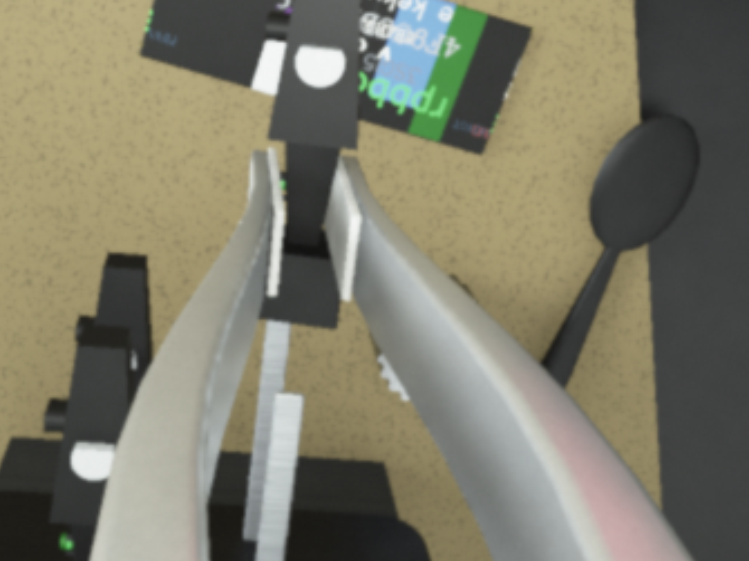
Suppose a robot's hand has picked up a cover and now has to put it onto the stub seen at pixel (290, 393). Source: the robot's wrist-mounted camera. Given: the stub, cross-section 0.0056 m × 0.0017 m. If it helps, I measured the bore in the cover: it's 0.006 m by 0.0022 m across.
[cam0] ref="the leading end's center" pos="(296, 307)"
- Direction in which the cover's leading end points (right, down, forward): [-0.07, 0.93, 0.35]
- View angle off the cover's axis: 59.4°
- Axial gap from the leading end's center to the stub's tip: 11.5 mm
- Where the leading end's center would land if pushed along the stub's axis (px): (289, 358)
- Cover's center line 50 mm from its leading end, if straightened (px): (326, 57)

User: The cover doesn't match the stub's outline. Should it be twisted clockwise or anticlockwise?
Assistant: anticlockwise

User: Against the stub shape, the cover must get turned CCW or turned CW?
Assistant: CCW

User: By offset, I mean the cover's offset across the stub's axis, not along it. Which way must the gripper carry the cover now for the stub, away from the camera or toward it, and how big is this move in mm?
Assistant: Toward the camera, 12.2 mm.

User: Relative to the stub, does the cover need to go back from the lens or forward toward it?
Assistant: Forward toward the lens, 12.2 mm.

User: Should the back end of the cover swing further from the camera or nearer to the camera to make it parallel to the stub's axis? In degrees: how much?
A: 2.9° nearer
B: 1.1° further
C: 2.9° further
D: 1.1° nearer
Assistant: C

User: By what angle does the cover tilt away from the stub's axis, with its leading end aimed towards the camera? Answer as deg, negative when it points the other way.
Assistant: -2.9

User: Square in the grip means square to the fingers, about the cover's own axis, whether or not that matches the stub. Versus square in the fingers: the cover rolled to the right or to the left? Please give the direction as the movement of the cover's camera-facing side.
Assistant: Left
